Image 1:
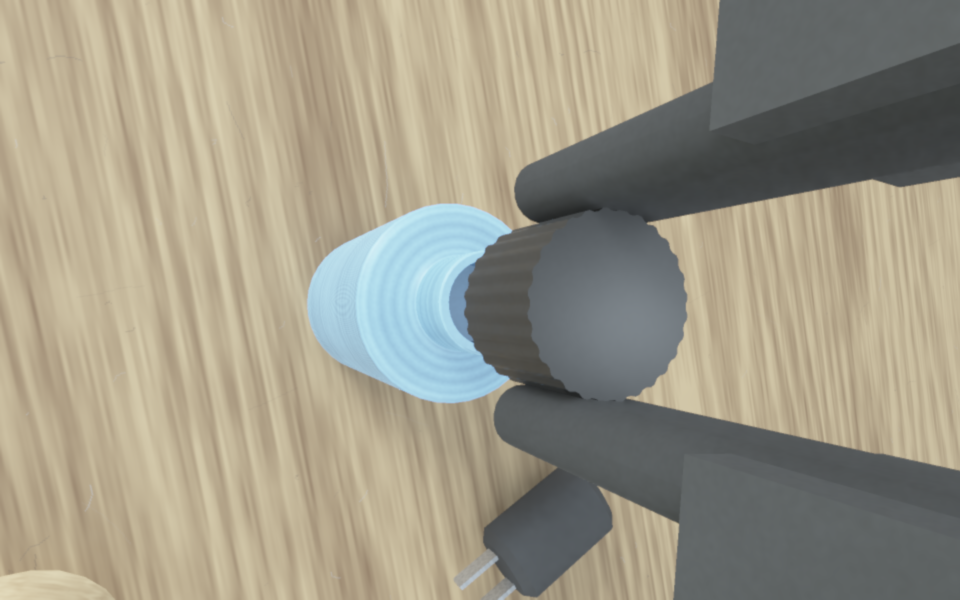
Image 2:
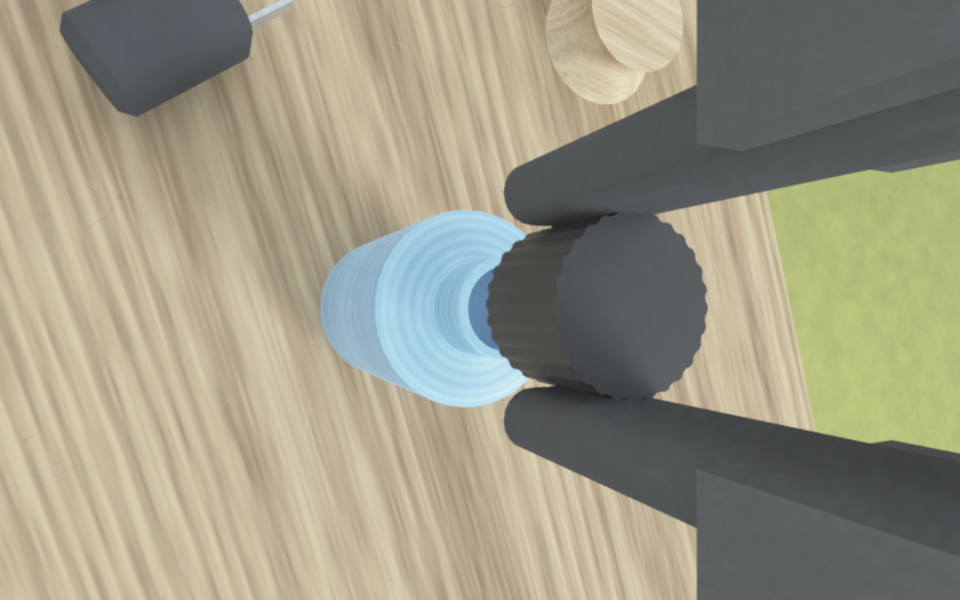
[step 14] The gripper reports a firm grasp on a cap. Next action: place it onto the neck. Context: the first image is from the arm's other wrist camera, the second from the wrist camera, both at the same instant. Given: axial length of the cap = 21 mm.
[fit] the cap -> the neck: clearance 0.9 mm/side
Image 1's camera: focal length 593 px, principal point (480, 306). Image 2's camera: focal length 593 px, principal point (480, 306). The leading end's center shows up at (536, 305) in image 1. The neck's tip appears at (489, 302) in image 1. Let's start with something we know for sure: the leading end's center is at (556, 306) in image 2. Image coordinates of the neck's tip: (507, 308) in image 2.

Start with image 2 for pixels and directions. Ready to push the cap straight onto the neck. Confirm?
Yes. It's lined up and straight, so guide it straight on.
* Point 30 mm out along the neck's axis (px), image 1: (574, 301)
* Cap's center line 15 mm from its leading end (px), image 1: (588, 305)
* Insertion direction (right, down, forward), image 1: [-0.41, 0.00, 0.91]
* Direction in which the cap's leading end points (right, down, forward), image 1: [-0.41, 0.00, 0.91]
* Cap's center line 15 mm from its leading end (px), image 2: (610, 306)
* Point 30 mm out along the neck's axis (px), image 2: (596, 309)
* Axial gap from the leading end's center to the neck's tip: 18 mm
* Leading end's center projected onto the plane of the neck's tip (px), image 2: (506, 306)
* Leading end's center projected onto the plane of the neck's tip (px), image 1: (489, 305)
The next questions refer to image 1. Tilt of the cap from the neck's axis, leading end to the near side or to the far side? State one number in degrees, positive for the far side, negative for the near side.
0
